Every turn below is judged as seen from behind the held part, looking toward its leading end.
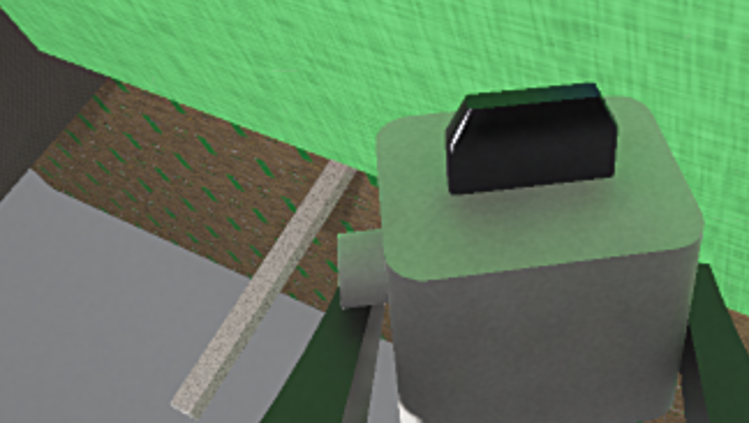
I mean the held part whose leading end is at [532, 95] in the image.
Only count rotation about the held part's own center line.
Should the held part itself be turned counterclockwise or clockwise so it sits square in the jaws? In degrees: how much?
12° counterclockwise

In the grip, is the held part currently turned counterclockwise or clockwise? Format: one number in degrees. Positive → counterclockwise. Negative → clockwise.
-12

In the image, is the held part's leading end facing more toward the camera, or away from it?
Toward
